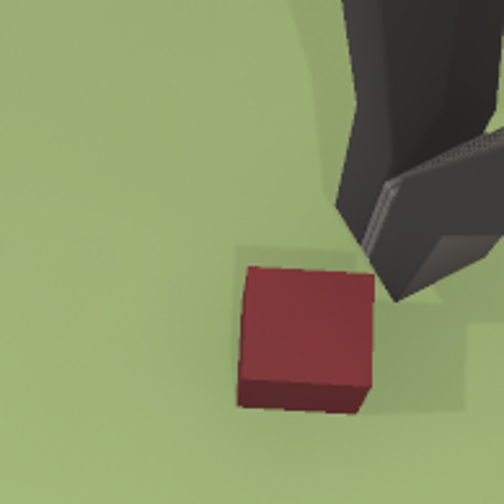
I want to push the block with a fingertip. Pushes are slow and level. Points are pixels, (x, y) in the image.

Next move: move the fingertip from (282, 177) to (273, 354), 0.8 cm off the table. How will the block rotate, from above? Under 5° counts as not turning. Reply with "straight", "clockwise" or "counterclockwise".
counterclockwise
